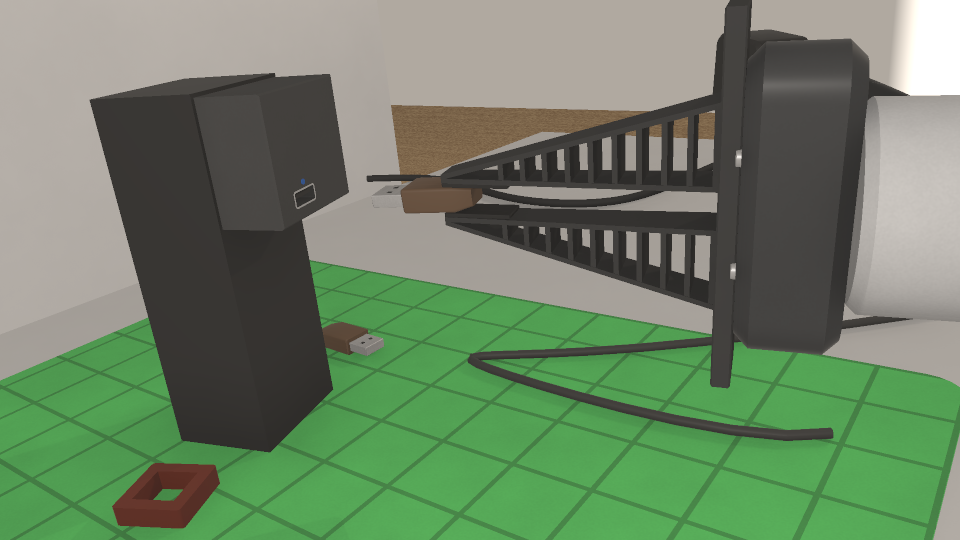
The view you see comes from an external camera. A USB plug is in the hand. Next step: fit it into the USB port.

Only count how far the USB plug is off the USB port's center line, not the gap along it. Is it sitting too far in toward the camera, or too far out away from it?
Too far out away from it
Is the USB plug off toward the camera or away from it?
away
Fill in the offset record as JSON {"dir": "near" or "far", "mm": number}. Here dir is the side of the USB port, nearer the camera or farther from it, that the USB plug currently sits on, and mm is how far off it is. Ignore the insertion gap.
{"dir": "far", "mm": 4.1}
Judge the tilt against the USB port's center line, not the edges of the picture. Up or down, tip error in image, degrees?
Down 1.9°
